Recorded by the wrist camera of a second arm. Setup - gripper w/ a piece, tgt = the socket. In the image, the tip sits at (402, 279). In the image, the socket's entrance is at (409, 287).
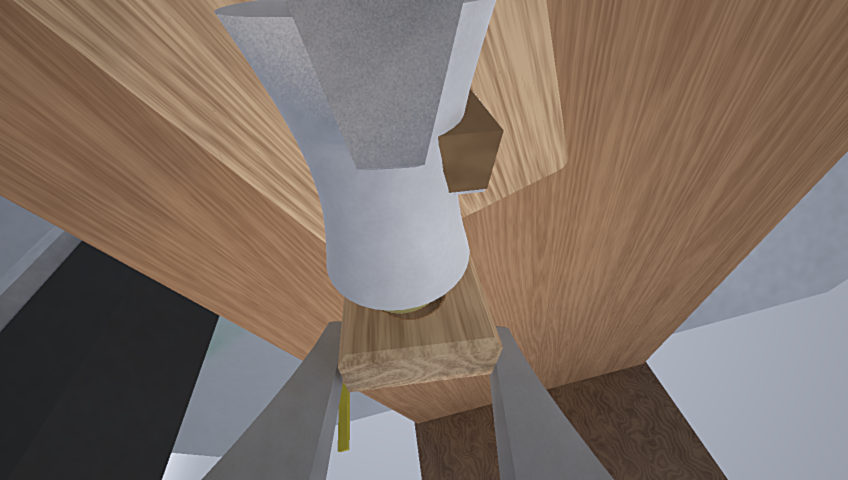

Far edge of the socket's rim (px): (408, 262)
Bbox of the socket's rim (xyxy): [375, 262, 444, 317]
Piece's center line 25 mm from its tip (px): (388, 180)
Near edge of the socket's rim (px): (411, 317)
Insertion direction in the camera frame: [-0.02, 0.73, 0.68]
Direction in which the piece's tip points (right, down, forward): [0.04, 0.71, 0.70]
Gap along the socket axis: 10.4 mm
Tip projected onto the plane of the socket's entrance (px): (404, 307)

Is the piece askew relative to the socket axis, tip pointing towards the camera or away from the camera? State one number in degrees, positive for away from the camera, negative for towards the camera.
1

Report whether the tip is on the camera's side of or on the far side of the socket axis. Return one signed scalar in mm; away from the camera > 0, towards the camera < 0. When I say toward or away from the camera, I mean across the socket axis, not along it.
-5.8

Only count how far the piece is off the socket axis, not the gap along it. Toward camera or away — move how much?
5.8 mm away from the camera.
